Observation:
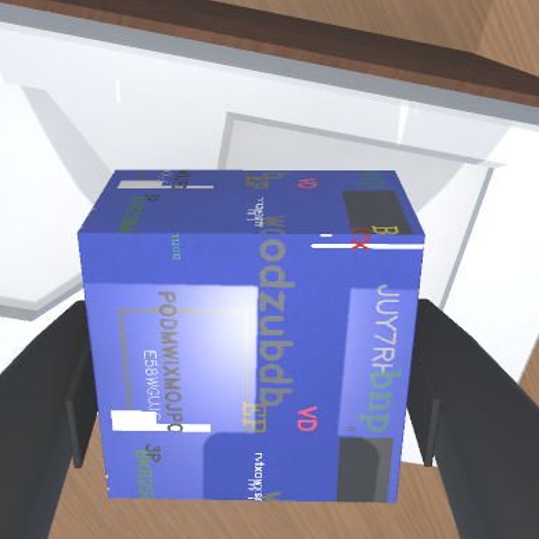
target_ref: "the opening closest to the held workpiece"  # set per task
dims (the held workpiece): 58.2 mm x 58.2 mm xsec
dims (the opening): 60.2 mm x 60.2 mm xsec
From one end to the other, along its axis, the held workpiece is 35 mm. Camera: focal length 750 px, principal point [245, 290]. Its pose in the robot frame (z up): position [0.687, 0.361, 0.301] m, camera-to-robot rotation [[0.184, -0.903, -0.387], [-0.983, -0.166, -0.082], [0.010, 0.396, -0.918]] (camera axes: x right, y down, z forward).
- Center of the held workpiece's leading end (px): [254, 294]
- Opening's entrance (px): [335, 266]
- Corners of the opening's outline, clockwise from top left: [234, 122], [497, 171], [418, 386], [192, 349]
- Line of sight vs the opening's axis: 27 degrees
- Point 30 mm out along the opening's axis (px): [349, 331]
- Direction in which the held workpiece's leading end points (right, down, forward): [0.03, -0.45, 0.89]

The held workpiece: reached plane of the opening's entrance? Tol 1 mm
No
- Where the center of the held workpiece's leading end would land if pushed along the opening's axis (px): [254, 268]
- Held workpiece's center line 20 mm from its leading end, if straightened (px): [255, 341]

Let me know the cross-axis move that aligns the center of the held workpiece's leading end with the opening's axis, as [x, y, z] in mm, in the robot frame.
[4.2, -19.0, 0.4]

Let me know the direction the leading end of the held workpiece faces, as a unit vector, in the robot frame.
[0.07, -0.03, -1.00]

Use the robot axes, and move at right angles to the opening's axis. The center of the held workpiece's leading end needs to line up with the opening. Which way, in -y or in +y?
-y

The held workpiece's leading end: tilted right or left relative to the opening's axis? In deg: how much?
1 degree right

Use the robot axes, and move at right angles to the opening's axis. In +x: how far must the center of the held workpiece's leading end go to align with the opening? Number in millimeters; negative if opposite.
+4.2

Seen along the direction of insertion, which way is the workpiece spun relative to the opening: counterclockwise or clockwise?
It's spun counterclockwise.
